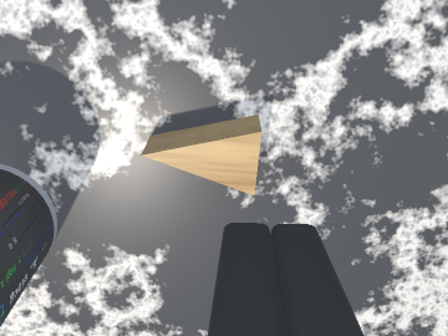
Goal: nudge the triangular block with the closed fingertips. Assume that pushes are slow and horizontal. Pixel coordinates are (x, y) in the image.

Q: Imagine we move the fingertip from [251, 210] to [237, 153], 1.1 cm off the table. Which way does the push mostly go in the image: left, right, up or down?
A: up

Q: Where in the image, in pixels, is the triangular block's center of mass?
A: [219, 150]

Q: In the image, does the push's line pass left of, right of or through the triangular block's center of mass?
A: Right of it

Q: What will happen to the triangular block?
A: It slides, and turns counterclockwise by about 35° (seen from above).
